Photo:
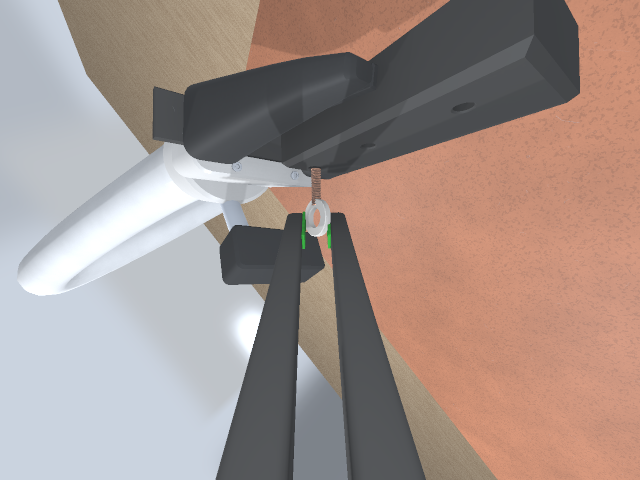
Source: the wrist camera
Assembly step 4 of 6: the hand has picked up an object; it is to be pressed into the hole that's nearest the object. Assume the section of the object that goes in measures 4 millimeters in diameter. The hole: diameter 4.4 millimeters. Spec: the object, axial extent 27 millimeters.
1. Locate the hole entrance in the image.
[314, 168]
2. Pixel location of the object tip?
[315, 169]
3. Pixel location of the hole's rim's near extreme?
[314, 166]
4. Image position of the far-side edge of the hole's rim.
[314, 169]
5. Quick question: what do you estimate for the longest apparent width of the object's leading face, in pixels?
10 px
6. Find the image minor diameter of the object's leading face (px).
3 px
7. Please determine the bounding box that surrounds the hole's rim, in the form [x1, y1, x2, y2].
[308, 166, 320, 169]
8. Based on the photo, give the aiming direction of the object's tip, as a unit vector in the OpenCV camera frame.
[-0.02, -1.00, 0.01]
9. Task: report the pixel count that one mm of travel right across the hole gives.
2.6
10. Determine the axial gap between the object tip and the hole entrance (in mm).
0.1 mm
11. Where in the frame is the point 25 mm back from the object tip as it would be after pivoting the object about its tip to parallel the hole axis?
[316, 232]
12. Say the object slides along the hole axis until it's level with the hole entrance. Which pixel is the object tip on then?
[315, 168]
